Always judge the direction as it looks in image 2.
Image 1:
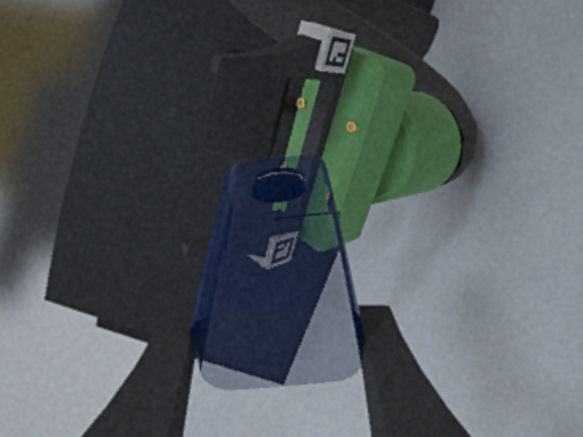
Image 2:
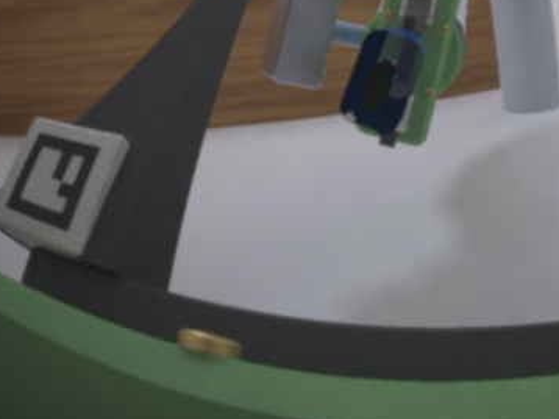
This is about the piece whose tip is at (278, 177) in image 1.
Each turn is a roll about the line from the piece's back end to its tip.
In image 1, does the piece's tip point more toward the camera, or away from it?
Away
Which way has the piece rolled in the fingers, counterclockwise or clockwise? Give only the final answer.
Clockwise
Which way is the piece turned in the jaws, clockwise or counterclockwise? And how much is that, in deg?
Clockwise, 7.3°
